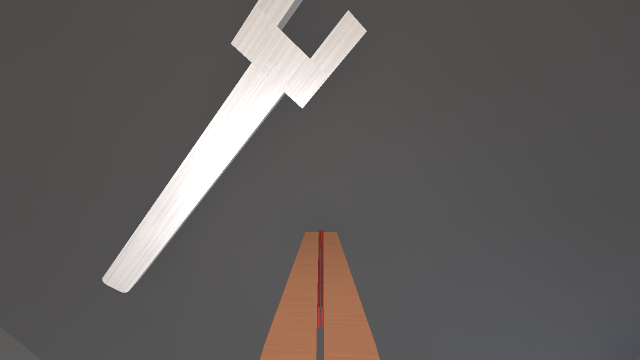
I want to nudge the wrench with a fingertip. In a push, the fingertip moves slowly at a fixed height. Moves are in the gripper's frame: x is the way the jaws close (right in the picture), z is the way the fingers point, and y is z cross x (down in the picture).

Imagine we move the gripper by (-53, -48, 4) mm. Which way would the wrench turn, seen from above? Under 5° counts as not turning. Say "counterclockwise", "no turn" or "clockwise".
counterclockwise
